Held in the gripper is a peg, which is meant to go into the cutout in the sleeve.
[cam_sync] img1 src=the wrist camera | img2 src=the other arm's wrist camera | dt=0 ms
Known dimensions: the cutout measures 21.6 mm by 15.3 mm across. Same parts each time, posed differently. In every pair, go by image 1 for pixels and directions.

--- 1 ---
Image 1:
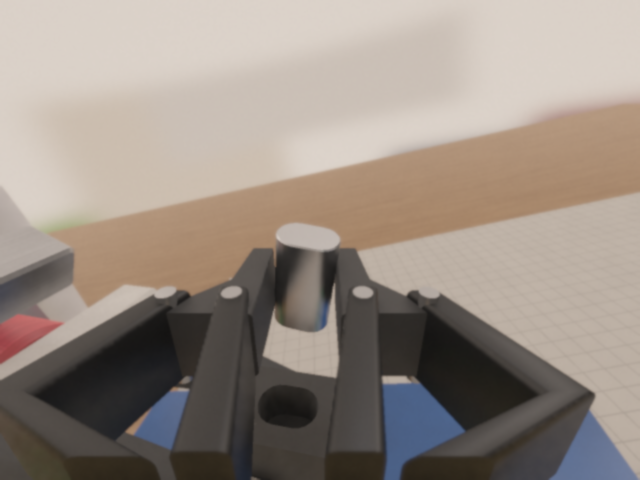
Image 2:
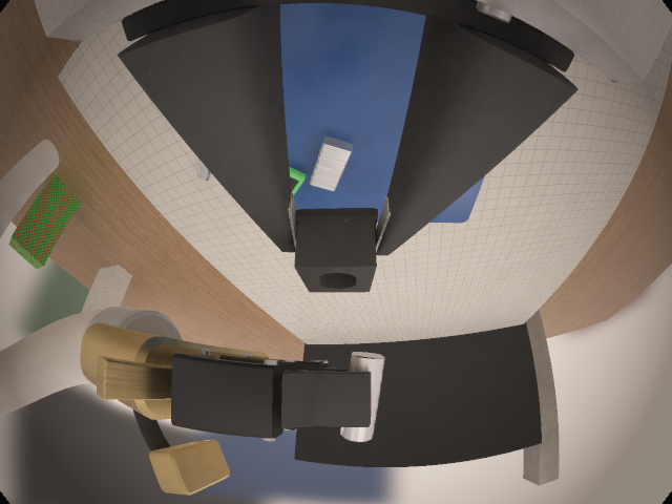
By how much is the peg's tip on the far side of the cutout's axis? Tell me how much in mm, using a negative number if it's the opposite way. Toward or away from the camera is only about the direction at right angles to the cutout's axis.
10.7
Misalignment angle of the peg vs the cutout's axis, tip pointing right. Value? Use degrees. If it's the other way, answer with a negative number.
-5
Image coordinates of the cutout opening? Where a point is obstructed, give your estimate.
(288, 405)

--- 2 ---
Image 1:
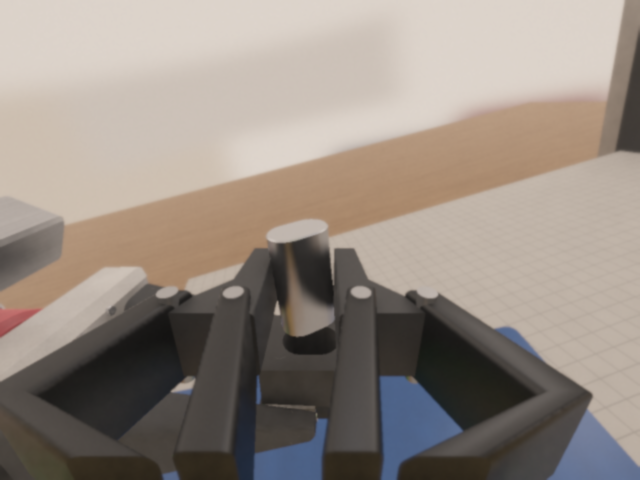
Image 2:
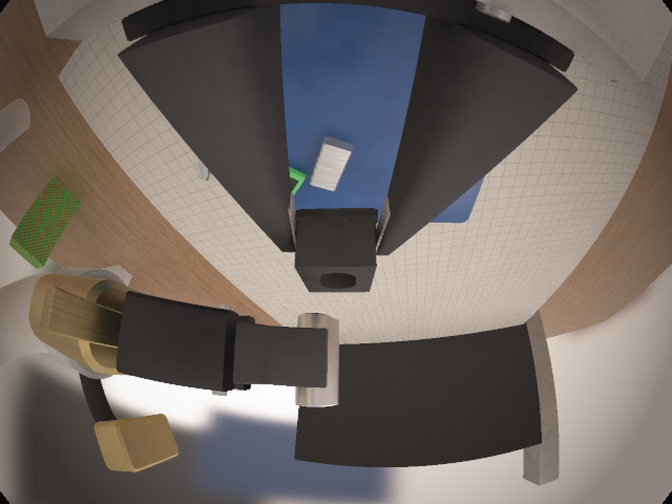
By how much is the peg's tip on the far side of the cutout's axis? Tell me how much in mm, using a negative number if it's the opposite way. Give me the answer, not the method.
-7.1
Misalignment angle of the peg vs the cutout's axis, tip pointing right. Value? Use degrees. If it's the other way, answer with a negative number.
5
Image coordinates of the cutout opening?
(310, 339)
